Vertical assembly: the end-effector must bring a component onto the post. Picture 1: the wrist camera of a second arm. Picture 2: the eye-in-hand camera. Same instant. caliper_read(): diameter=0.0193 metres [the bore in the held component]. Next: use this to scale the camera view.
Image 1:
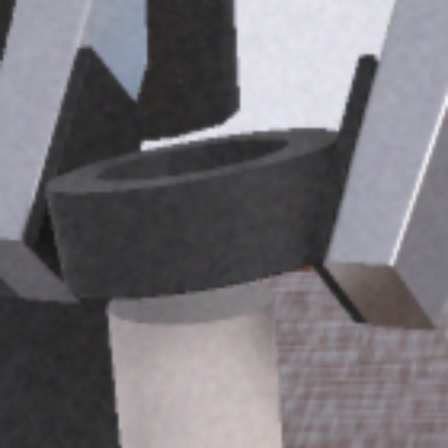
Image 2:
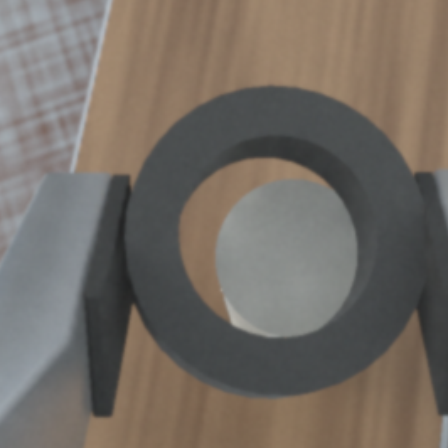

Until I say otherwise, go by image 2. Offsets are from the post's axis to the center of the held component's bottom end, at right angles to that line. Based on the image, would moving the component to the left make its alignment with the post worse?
Yes
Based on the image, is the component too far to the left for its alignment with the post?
Yes
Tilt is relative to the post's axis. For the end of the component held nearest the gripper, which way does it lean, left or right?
right
